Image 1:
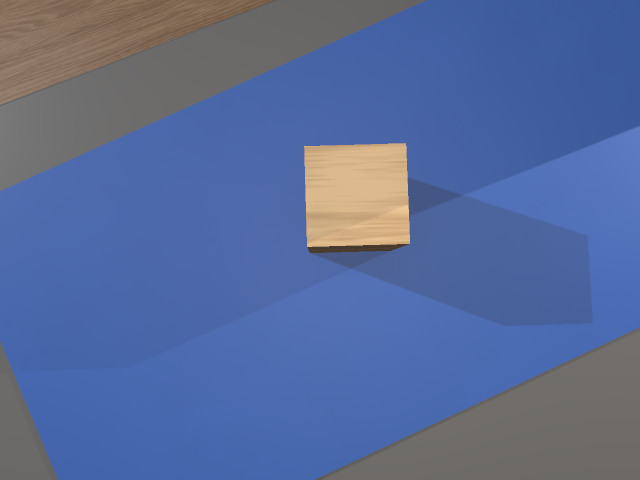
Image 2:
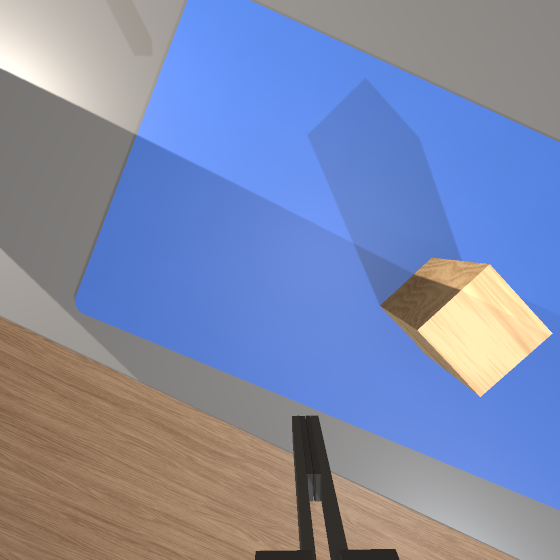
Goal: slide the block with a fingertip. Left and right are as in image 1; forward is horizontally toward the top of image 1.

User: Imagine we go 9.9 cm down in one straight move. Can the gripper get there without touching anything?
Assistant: Yes
